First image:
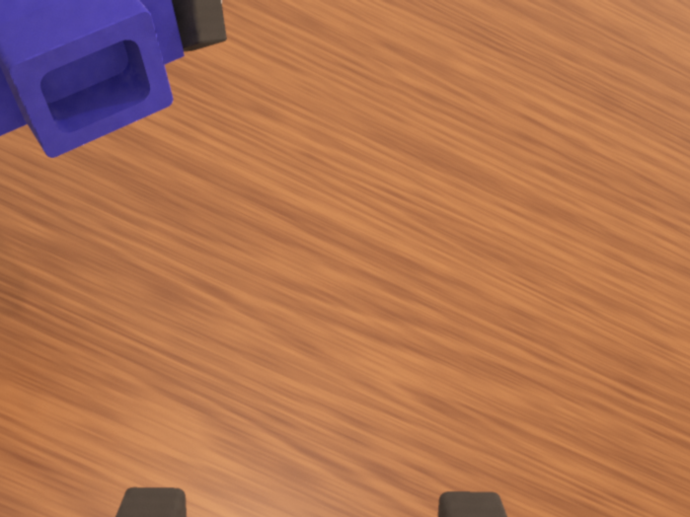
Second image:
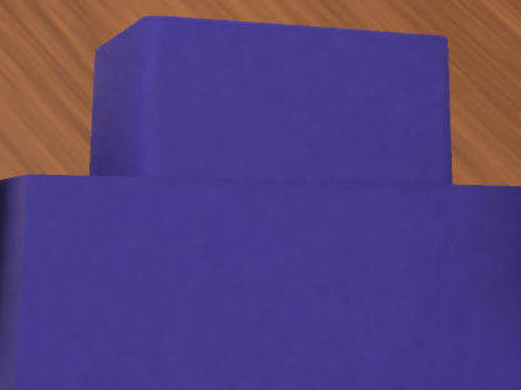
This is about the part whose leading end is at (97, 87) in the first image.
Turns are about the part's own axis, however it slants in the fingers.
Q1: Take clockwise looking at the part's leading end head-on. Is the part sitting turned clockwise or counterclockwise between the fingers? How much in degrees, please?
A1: Counterclockwise, 19 deg
